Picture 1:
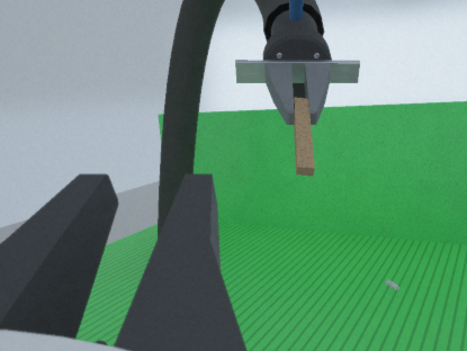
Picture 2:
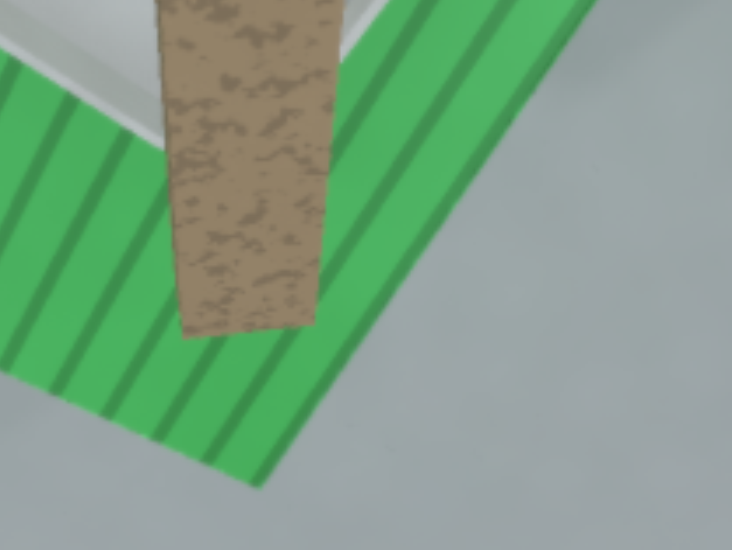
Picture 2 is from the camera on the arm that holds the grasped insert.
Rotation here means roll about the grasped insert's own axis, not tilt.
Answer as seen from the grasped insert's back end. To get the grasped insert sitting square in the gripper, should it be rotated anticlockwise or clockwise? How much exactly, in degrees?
clockwise, 7 deg
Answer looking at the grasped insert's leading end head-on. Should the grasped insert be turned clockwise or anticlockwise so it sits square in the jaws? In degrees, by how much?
anticlockwise, 7 deg
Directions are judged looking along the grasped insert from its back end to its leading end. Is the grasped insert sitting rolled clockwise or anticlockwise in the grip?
anticlockwise
